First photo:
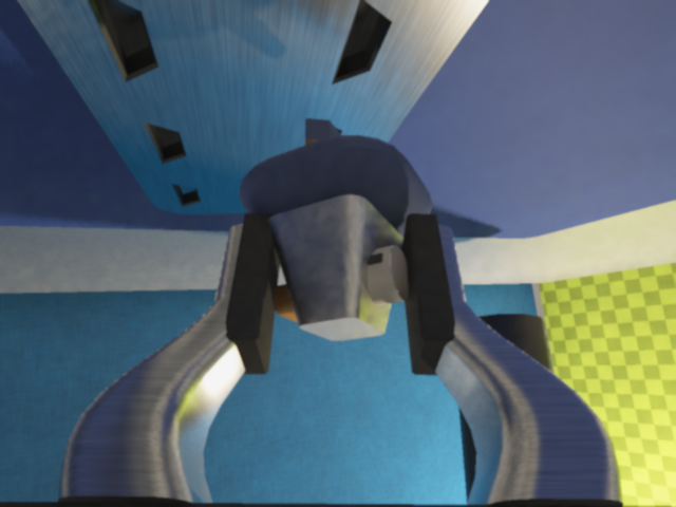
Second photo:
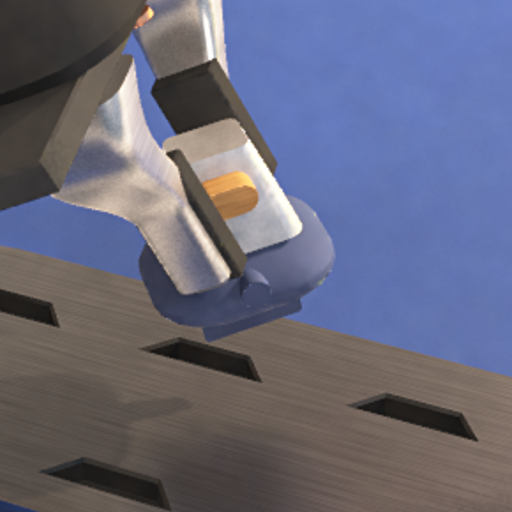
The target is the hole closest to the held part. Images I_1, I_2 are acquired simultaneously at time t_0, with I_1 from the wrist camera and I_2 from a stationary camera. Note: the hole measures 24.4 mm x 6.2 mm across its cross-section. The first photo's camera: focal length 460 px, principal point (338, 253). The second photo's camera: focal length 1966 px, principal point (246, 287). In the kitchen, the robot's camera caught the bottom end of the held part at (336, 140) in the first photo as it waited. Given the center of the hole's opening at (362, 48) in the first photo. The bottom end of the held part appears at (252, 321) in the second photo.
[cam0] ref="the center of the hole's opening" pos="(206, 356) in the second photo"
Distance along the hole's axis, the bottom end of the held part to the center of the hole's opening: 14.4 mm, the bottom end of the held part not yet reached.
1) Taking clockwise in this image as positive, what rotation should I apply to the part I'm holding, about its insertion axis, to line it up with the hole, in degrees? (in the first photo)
+38.0°
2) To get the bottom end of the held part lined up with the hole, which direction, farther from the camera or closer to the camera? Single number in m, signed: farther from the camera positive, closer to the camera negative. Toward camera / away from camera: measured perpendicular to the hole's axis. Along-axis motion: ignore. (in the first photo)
-0.009
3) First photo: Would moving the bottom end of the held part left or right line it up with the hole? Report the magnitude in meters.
Right, 0.007 m
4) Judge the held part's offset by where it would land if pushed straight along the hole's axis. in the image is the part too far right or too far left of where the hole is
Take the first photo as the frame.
too far left
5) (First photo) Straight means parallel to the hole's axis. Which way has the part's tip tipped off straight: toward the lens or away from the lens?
Away from the lens, by 13.7°.
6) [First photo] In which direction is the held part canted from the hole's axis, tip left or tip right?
Right
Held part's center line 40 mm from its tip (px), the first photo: (343, 324)
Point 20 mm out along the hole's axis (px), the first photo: (374, 143)
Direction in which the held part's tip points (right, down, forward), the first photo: [-0.03, -0.92, 0.40]
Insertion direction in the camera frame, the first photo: [-0.10, -0.98, 0.17]
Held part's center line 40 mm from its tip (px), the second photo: (206, 147)
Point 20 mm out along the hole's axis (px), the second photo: (209, 272)
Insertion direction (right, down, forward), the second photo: [-0.03, 0.83, 0.55]
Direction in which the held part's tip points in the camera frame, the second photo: [0.21, 0.80, 0.56]
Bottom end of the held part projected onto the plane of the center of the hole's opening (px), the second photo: (249, 382)
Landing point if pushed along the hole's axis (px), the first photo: (330, 78)
